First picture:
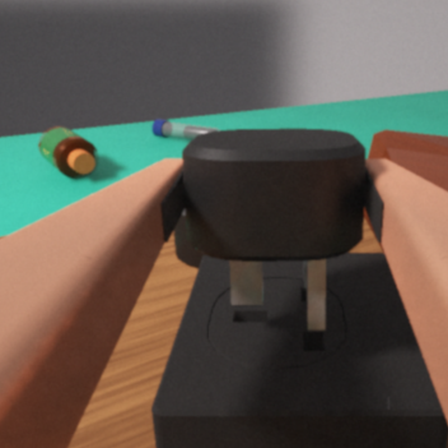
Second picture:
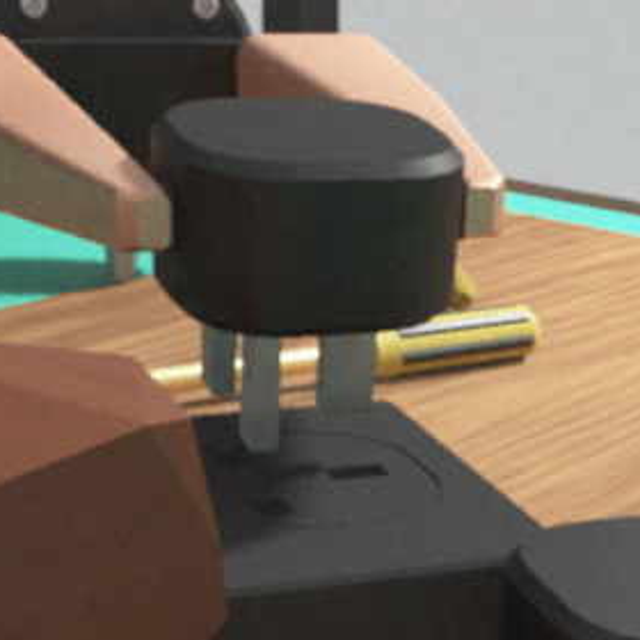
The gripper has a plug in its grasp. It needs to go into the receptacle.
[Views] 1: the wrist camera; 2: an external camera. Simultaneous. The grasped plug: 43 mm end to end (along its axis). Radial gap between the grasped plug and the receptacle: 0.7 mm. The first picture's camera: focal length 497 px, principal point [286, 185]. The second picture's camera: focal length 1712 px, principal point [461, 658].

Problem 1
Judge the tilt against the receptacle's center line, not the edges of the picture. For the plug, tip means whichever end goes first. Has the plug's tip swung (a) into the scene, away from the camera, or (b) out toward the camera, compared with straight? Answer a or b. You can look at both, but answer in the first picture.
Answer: b

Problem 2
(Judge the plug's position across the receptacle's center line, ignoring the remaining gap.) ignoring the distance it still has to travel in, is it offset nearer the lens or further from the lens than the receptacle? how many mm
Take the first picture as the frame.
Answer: nearer the lens, 6 mm

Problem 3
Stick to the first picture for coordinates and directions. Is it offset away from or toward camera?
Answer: Toward
